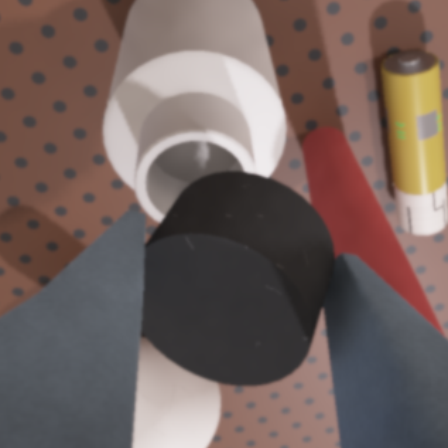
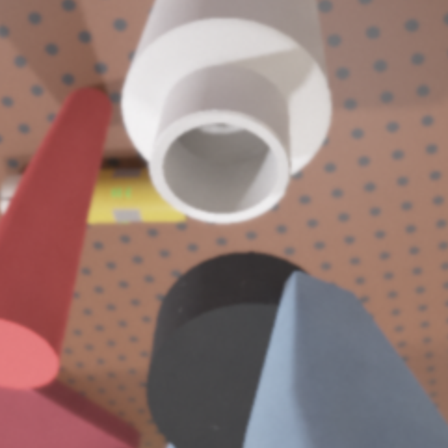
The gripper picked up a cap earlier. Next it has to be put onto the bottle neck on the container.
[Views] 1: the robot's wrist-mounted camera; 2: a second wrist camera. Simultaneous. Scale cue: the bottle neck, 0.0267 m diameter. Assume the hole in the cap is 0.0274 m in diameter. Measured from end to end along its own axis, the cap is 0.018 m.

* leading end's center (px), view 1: (250, 244)
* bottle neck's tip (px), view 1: (196, 183)
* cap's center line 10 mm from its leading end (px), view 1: (232, 281)
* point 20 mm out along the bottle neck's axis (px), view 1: (196, 242)
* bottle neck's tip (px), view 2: (220, 171)
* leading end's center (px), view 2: (245, 333)
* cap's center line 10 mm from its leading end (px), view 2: (247, 366)
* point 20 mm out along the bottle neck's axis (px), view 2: (212, 244)
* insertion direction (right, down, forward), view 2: [0.03, -0.79, 0.61]
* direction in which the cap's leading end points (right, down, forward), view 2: [-0.04, -0.53, 0.85]
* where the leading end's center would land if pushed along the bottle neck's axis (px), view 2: (250, 213)
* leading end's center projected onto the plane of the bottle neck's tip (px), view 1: (239, 153)
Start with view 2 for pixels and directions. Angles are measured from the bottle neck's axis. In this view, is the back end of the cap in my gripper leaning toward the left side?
No
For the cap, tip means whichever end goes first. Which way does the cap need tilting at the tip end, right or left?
Right
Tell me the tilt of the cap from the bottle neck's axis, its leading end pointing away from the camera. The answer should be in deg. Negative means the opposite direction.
21
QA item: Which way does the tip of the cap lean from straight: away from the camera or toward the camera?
The tip leans 21° away from the camera.
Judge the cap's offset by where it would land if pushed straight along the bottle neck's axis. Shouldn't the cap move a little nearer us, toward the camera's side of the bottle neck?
Yes
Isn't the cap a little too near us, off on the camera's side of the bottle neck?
No
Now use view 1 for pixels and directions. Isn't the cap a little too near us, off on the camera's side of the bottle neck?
Yes
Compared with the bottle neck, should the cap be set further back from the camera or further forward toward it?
Further back
